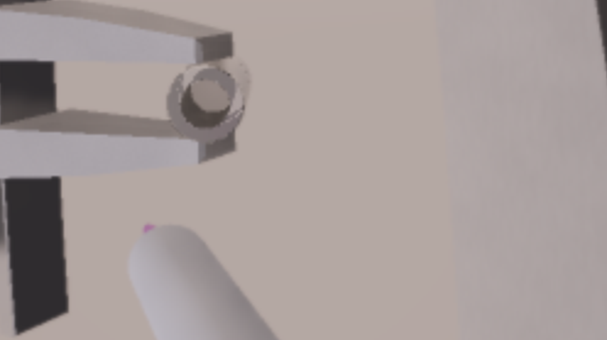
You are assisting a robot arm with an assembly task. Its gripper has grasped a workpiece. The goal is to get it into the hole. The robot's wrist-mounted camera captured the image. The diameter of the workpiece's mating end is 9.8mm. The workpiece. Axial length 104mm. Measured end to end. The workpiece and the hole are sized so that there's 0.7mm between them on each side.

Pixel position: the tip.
[148, 229]
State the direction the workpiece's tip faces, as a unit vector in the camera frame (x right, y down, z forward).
[-0.22, -0.15, 0.96]
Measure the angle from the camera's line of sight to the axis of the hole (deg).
10°
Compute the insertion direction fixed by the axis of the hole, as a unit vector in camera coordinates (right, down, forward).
[0.05, -0.18, 0.98]
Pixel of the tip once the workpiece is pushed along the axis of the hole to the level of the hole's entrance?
[177, 171]
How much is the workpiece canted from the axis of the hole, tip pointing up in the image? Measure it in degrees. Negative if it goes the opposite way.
-1
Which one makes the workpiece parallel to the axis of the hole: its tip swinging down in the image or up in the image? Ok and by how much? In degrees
up, 1°
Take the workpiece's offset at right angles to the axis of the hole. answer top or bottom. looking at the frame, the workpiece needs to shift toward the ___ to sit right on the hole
top
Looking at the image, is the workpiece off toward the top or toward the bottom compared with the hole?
It's off toward the bottom of the image.
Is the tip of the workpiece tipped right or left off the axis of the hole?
left
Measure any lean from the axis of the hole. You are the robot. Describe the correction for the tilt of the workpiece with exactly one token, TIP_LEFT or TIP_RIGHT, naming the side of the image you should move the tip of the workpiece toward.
TIP_RIGHT
